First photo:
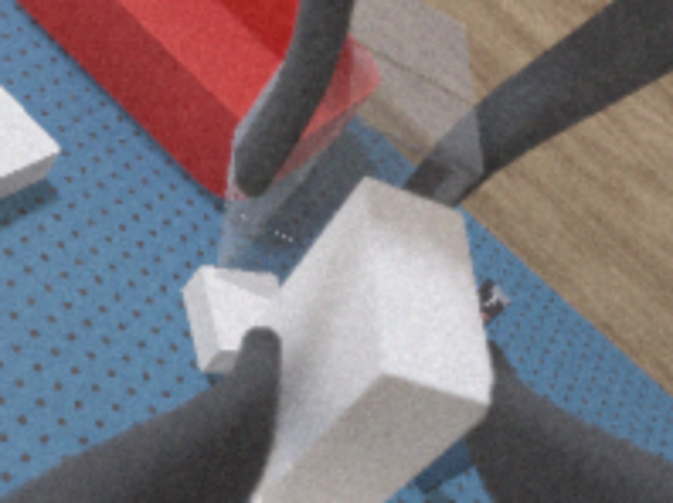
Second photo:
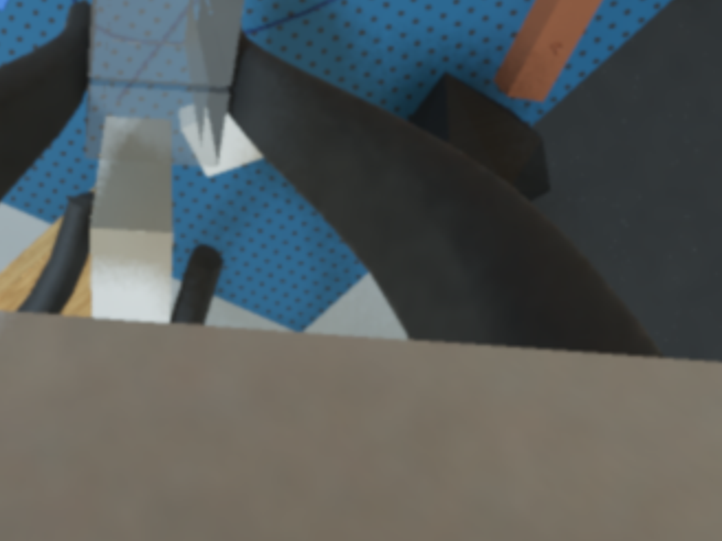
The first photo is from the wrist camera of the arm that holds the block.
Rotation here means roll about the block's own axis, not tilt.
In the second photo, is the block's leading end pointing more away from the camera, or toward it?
Toward

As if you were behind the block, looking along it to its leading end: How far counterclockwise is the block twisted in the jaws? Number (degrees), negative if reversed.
-25

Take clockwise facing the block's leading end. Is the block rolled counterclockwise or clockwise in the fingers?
Counterclockwise

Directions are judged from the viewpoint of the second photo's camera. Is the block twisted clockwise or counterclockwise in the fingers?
Counterclockwise
